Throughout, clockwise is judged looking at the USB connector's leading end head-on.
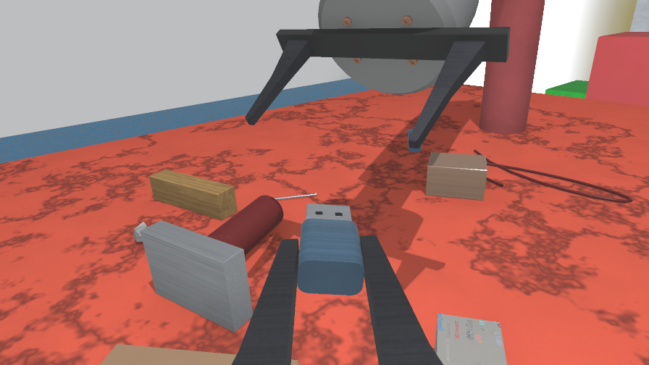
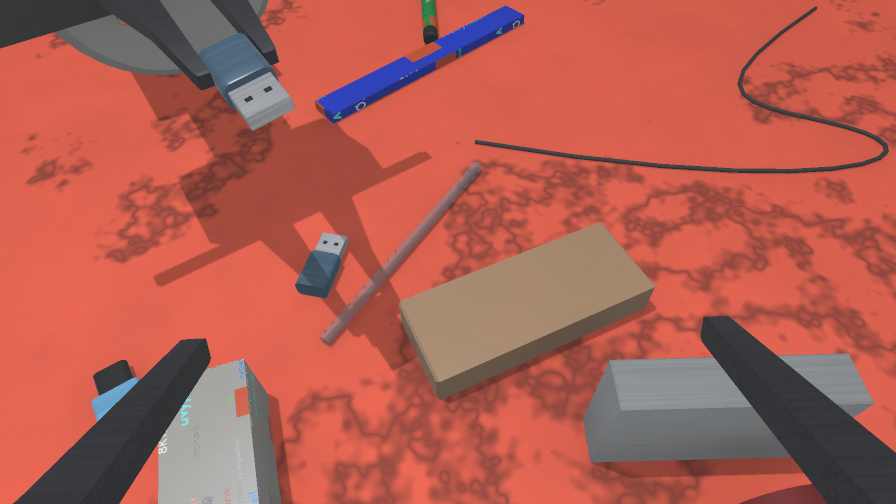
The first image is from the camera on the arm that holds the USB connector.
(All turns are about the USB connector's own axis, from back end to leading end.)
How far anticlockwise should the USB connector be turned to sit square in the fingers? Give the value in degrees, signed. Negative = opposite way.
-6.7
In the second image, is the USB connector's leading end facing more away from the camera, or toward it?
Toward
